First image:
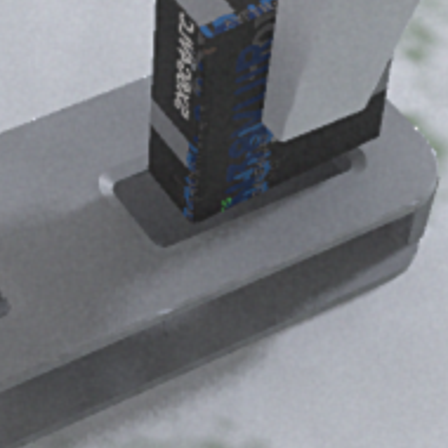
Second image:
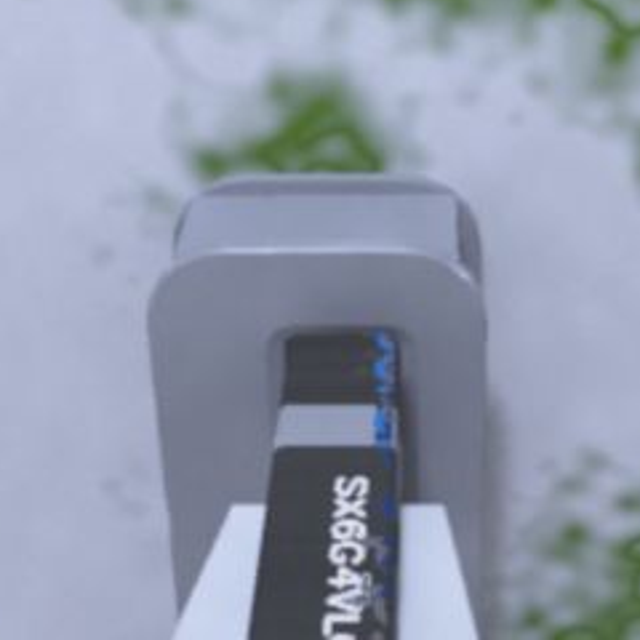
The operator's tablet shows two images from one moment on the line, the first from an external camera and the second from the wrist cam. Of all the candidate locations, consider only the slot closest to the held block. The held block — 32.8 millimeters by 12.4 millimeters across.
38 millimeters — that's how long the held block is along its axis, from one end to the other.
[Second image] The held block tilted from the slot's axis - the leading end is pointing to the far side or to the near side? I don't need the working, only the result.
near side

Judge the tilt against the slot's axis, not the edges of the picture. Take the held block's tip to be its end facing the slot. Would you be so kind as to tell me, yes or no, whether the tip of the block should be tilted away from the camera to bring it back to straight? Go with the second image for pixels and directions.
Yes

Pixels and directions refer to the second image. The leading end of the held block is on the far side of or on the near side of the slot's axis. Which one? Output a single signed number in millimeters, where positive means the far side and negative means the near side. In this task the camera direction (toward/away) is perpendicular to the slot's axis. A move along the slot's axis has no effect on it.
-4.6

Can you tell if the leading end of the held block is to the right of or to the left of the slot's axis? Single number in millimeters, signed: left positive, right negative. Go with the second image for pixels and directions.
-0.2
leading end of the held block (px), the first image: (264, 151)
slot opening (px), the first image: (233, 171)
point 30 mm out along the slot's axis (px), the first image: (260, 21)
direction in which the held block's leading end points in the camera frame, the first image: [0.05, 0.69, 0.72]
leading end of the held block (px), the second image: (348, 443)
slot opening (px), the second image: (345, 456)
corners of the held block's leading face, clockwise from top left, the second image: (288, 335), (399, 335), (401, 540), (301, 540)
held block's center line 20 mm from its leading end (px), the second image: (337, 594)
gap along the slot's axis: 2.8 mm
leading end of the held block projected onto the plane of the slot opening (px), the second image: (349, 426)
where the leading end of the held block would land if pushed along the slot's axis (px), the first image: (261, 164)
